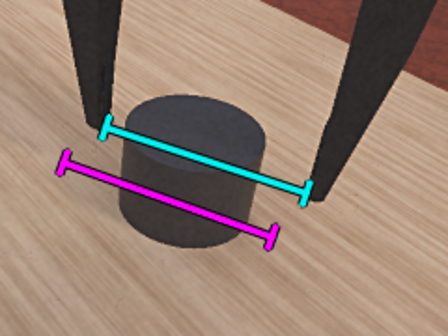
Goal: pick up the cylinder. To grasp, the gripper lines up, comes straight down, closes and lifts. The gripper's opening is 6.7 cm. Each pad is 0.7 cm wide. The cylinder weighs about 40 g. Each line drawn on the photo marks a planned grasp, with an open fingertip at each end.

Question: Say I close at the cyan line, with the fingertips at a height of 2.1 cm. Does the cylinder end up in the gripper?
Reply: Yes
